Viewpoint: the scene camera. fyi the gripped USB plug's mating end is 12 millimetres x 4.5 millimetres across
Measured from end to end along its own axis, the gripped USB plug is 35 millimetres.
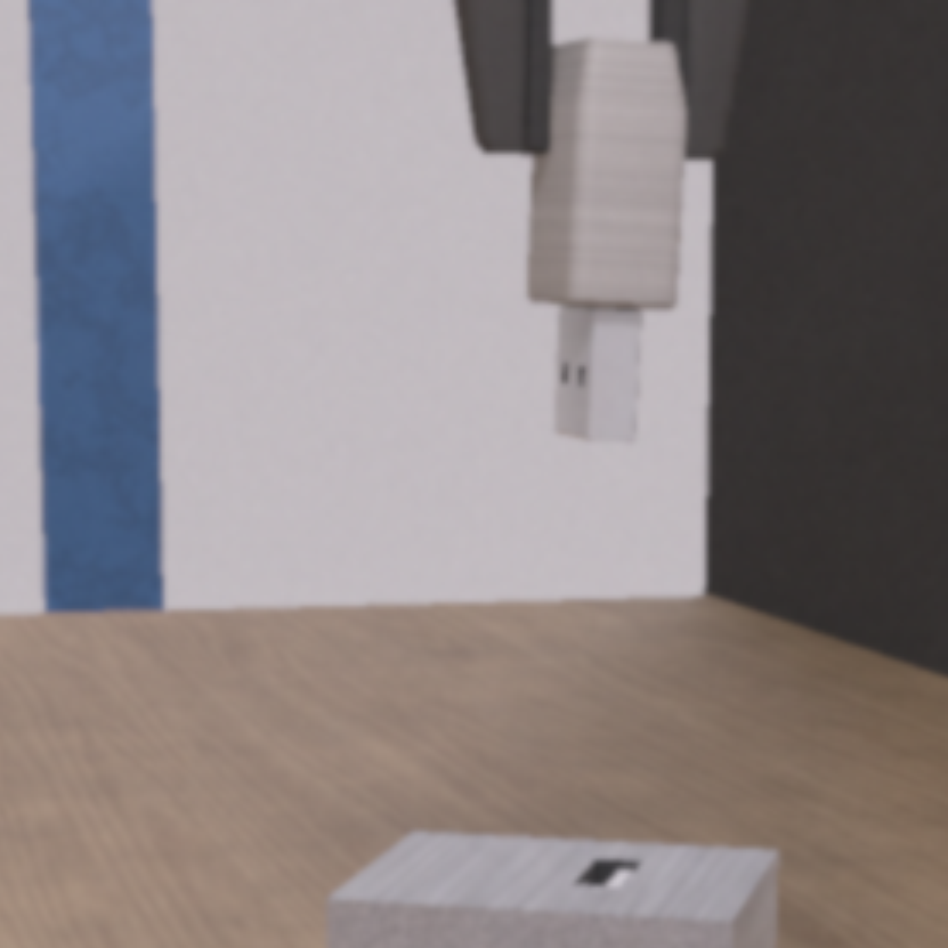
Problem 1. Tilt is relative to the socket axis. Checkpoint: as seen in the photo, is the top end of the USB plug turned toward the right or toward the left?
right
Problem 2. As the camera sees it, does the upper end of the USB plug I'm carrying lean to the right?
Yes
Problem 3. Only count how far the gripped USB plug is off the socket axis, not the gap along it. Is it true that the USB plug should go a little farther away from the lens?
Yes
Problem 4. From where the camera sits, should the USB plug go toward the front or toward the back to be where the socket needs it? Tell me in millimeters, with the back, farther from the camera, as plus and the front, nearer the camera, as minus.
+3.9 mm
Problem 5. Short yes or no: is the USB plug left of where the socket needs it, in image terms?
Yes
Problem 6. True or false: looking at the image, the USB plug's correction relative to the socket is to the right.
True
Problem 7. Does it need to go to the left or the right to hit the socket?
right
